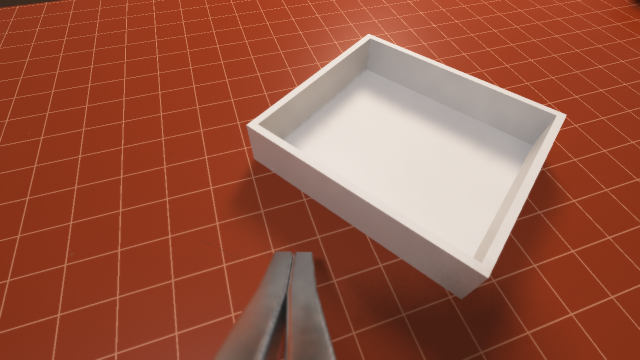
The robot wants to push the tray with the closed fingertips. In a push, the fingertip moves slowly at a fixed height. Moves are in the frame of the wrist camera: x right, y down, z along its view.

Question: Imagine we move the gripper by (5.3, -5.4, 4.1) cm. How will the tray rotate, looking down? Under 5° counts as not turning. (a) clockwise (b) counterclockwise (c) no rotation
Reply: c

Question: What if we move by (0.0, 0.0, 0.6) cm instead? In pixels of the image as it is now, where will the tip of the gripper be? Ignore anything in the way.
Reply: (294, 262)

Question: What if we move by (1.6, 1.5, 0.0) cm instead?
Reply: (333, 301)
